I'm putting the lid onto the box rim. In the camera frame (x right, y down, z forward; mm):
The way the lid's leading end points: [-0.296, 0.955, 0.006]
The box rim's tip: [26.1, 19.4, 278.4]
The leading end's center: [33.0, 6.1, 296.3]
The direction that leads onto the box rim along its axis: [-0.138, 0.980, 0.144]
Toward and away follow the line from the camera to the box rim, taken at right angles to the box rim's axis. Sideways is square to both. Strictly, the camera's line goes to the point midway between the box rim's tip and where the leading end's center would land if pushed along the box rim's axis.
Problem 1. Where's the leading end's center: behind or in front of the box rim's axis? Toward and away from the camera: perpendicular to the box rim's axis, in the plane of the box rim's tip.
behind
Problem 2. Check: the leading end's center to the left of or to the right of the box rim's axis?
right
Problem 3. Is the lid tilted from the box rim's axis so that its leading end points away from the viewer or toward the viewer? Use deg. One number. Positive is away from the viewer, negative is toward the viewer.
-9
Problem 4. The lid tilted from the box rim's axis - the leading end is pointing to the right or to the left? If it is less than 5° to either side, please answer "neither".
left
